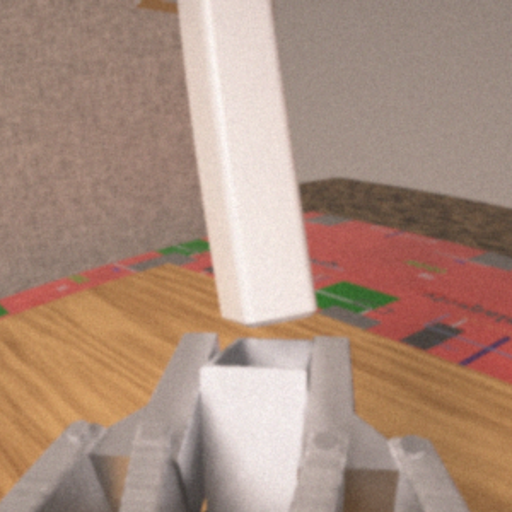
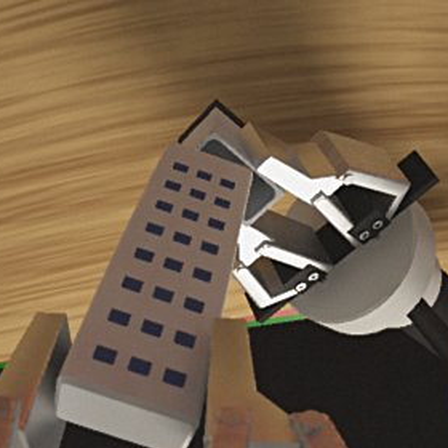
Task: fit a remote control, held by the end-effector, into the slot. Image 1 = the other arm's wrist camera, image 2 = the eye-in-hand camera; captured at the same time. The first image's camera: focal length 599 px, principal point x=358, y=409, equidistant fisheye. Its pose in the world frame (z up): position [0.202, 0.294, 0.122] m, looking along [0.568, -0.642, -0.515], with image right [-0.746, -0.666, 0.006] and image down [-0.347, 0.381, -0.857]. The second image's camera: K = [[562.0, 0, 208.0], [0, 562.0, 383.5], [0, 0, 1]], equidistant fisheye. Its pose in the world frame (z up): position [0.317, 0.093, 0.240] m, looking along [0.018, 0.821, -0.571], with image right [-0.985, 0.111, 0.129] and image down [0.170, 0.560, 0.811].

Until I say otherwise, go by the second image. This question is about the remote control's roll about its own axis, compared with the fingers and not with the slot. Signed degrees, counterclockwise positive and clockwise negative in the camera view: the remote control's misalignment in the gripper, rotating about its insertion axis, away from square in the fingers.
-16.9°

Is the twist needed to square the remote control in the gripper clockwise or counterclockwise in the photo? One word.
counterclockwise

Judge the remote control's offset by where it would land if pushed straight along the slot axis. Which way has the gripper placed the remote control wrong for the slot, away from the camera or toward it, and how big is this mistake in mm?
Toward the camera, 5.4 mm.

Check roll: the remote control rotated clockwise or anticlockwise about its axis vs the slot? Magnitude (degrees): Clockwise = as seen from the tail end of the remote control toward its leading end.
anticlockwise, 23.3°

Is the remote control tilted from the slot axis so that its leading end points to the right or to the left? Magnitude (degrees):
right, 6.5°

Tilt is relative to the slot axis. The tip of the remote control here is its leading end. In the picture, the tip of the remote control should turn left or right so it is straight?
left

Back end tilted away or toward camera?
away

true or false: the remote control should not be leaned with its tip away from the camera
false

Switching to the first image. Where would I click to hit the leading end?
x=266, y=318

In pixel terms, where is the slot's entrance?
x=266, y=351

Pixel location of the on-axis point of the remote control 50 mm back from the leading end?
x=236, y=118

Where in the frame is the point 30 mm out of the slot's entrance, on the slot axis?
x=269, y=219

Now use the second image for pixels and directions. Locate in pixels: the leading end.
x=205, y=172

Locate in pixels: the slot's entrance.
x=230, y=181

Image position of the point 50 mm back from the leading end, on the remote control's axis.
x=176, y=254

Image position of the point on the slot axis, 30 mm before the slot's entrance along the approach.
x=229, y=215

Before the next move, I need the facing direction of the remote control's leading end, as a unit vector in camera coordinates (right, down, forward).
[0.16, -0.77, 0.62]

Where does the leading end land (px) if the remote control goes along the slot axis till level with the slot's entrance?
x=205, y=166

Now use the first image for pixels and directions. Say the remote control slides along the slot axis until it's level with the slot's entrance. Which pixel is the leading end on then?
x=266, y=343
